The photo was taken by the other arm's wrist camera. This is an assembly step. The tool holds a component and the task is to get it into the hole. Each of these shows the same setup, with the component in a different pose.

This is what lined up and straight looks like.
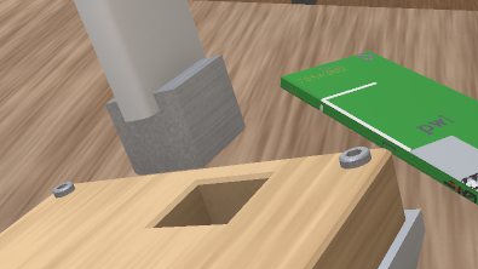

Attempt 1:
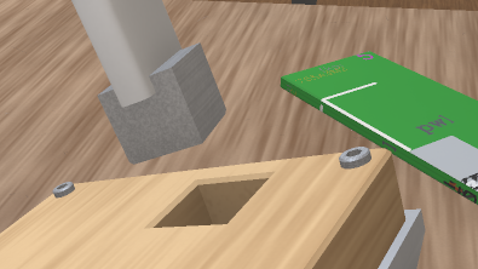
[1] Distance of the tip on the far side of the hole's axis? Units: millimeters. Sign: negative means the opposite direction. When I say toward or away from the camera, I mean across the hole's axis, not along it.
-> +7

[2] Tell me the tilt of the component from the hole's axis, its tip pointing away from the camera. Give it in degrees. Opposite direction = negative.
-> -2

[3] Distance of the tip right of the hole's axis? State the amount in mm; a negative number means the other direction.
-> -1

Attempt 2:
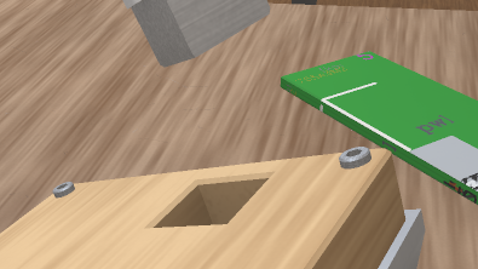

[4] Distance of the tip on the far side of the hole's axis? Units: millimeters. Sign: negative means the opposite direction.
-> 0

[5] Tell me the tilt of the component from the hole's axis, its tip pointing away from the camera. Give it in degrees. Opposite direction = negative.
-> -5

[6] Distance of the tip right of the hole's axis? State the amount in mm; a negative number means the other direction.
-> +11

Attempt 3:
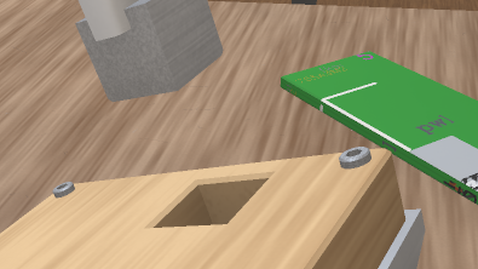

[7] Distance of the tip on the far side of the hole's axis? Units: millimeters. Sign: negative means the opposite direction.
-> +2

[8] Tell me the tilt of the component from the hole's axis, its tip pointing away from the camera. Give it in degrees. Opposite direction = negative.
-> +3

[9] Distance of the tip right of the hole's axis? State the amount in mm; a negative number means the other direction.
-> +1
